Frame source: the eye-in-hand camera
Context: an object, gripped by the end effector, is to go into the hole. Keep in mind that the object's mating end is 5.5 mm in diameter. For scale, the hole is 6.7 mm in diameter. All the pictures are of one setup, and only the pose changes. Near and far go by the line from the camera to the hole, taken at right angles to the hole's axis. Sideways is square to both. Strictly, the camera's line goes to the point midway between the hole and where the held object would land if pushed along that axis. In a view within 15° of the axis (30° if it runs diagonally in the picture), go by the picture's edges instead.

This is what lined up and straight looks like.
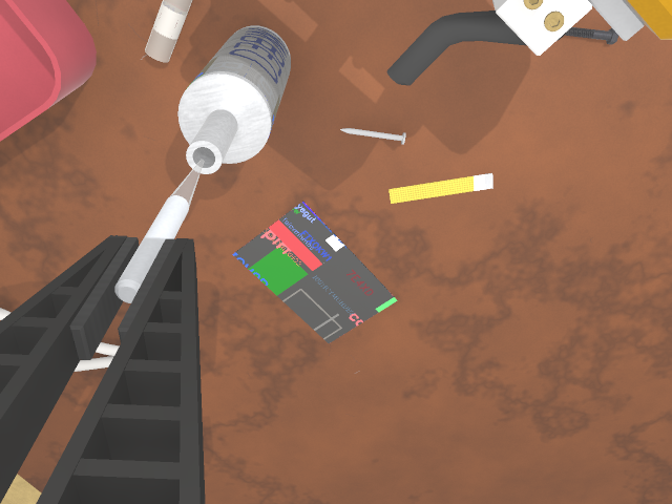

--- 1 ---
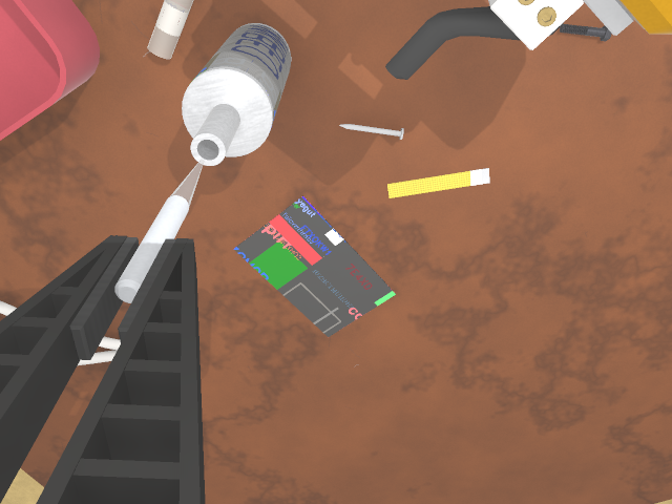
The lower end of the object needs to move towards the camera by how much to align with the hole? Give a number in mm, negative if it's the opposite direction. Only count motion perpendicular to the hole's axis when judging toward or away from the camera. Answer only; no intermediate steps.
0.1

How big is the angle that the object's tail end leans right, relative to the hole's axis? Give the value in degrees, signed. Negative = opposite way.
0

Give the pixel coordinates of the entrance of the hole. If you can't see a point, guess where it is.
[208, 149]
